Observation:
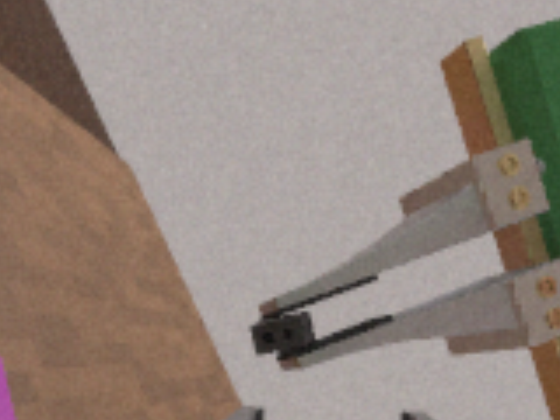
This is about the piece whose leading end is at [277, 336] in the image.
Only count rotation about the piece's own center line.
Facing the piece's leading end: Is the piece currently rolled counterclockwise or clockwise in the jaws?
Clockwise
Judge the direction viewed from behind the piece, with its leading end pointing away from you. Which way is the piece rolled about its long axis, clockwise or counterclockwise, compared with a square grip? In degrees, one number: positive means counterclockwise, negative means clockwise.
8.2
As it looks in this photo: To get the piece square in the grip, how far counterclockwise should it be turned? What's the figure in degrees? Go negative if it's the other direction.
8.2
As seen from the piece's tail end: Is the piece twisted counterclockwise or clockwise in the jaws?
Counterclockwise
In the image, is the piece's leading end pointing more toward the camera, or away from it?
Toward
